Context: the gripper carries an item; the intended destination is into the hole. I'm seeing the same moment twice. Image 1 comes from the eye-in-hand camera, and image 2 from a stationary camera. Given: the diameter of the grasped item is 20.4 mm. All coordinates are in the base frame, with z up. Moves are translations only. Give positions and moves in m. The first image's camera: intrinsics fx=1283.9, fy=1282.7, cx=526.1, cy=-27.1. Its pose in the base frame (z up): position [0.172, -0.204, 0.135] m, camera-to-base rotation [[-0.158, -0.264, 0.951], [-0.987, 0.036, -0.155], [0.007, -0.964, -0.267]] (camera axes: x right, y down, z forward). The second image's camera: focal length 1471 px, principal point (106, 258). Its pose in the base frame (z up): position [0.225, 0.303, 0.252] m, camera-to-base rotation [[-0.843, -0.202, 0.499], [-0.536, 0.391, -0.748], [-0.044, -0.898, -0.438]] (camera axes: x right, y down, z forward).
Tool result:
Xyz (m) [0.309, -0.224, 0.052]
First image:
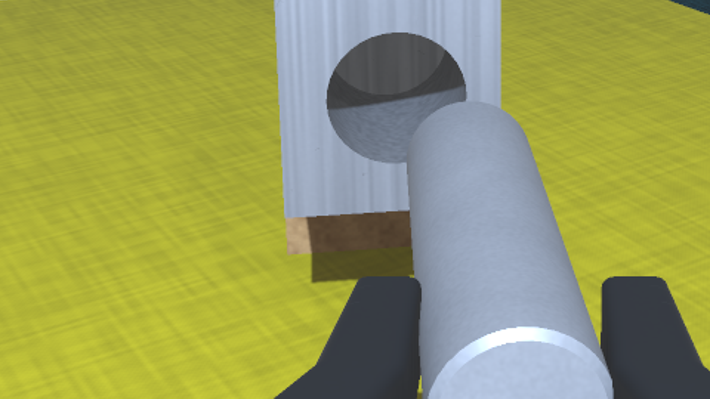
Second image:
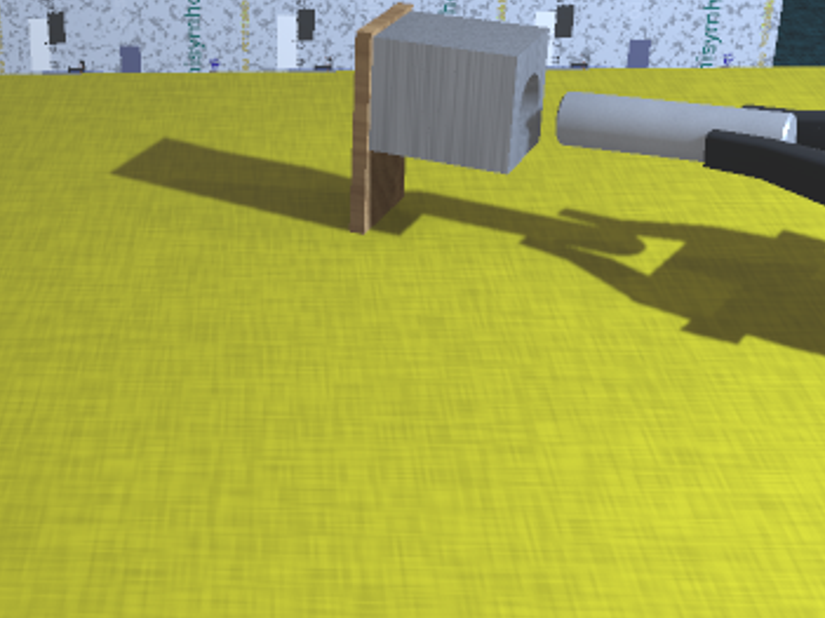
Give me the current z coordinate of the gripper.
0.052 m
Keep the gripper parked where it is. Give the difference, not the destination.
[0.000, 0.000, 0.000]
